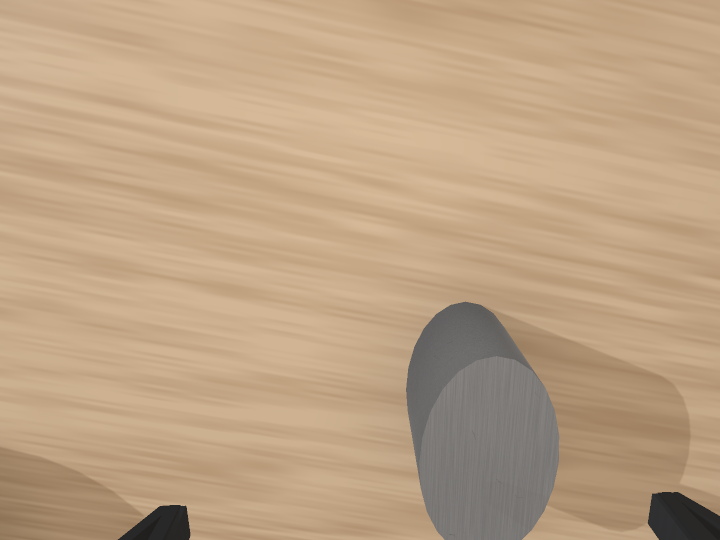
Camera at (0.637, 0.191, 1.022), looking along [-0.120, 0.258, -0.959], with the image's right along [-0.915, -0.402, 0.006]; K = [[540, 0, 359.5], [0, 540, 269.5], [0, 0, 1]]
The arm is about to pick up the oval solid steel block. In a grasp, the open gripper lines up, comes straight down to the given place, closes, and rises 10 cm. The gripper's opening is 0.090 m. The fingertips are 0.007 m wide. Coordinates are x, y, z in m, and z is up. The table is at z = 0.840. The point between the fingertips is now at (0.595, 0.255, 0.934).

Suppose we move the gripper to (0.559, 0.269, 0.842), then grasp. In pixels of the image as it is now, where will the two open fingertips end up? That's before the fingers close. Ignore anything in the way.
(341, 400) and (583, 394)

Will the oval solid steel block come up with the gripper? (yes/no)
yes

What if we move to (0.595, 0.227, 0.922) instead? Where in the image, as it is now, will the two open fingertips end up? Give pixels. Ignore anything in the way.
(250, 373) and (693, 361)

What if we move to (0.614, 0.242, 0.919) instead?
(144, 391) and (570, 379)
